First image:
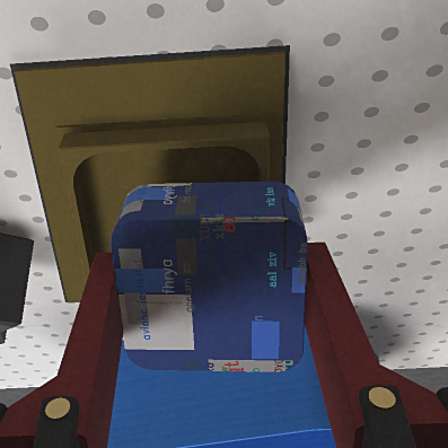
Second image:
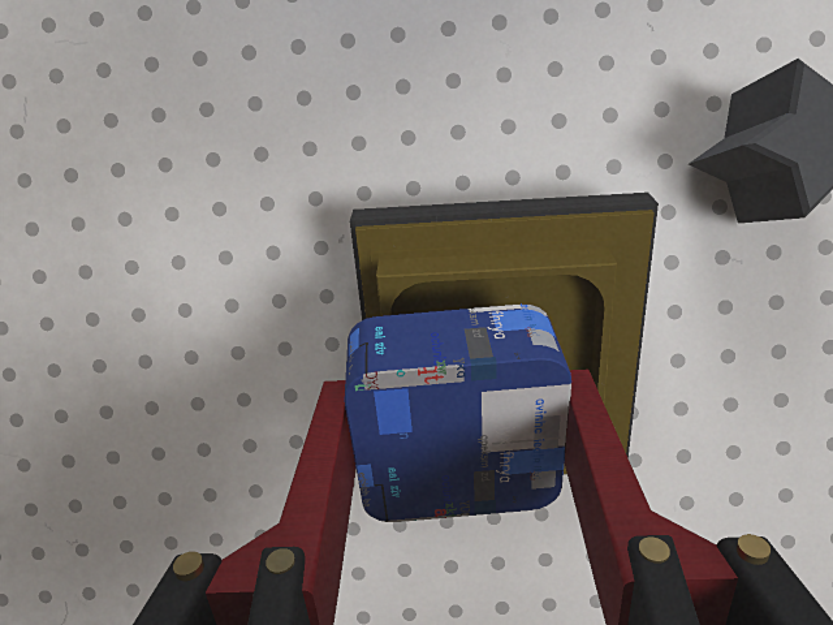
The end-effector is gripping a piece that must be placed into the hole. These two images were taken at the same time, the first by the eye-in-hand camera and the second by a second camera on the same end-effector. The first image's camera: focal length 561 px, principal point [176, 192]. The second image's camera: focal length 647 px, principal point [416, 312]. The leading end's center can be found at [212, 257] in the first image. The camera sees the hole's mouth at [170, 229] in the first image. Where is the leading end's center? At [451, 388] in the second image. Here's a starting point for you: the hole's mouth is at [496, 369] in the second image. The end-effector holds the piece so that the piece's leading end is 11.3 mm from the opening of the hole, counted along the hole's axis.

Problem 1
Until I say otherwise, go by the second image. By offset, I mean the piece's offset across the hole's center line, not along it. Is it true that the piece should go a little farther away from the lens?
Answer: Yes

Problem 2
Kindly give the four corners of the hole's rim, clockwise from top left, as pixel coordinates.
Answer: [385, 283], [607, 272], [593, 444], [403, 451]

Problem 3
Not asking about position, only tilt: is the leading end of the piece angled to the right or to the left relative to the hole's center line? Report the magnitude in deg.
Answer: 4° left

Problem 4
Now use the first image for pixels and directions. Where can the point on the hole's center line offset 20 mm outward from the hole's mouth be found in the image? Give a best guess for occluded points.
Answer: [169, 271]

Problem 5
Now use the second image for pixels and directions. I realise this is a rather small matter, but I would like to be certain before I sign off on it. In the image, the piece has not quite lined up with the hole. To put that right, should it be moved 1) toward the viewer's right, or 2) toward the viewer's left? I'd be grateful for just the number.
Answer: 1

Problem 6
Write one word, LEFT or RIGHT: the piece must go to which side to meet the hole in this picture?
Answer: RIGHT

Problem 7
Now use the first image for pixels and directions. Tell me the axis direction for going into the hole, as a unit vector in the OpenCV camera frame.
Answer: [0.02, -0.52, 0.85]

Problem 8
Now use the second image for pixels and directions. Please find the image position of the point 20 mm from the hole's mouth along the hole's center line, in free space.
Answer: [503, 417]

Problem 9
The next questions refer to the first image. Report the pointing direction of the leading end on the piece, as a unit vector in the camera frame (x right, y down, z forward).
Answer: [0.09, -0.44, 0.89]

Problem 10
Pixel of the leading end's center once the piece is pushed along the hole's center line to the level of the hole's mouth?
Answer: [211, 234]

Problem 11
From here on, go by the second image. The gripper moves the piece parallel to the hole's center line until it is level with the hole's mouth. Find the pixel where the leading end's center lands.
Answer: [450, 363]

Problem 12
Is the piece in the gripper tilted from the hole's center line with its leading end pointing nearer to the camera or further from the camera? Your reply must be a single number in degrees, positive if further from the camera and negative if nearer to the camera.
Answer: -6

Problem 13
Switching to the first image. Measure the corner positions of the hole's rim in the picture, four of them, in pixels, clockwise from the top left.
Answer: [67, 155], [261, 143], [260, 293], [95, 300]

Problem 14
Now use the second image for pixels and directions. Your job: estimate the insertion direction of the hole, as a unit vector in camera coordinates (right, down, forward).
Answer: [0.02, -0.49, 0.87]

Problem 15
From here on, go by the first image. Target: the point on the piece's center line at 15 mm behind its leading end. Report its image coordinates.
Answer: [210, 288]

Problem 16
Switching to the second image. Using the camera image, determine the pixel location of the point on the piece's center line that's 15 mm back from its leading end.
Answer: [458, 431]
